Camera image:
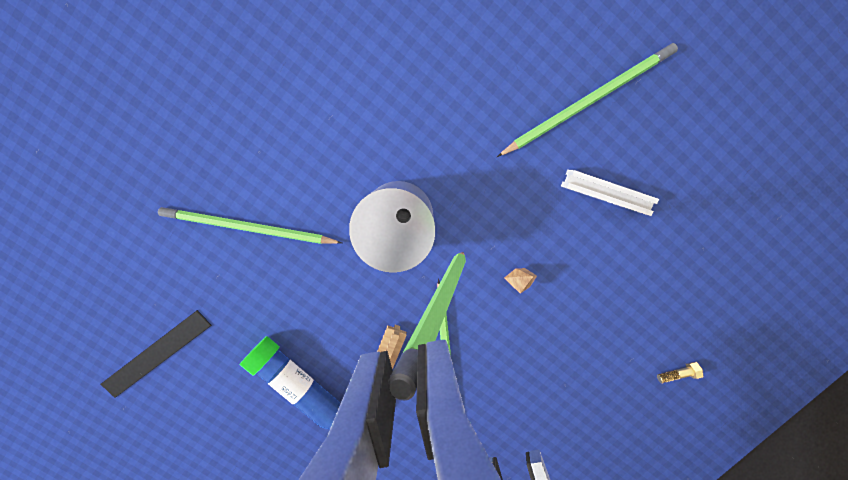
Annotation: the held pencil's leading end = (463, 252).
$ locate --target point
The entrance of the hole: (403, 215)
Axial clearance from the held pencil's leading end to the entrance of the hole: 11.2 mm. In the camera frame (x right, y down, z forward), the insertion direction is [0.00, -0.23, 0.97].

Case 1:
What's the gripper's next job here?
Tilt the held pencil's rear end 12 degrees right, pivoting on its leading end. Move the held pencil 38 mm left and 21 mm up in the image. Then guide it straight in.
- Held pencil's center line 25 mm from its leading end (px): (458, 262)
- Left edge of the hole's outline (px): (396, 215)
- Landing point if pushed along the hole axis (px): (461, 247)
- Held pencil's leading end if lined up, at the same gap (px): (402, 218)
